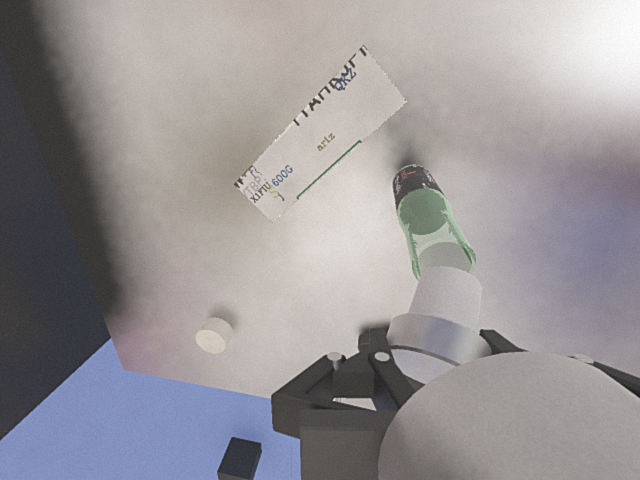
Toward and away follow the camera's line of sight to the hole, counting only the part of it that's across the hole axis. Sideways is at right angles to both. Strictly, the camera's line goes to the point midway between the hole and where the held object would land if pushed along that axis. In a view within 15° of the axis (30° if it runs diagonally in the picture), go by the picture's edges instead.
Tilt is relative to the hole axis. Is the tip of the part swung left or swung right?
It's swung right.

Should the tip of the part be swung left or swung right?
It should be swung left.

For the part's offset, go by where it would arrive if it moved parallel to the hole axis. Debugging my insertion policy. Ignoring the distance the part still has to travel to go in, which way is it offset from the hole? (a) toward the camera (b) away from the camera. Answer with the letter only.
a

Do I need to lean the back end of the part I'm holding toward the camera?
Yes.
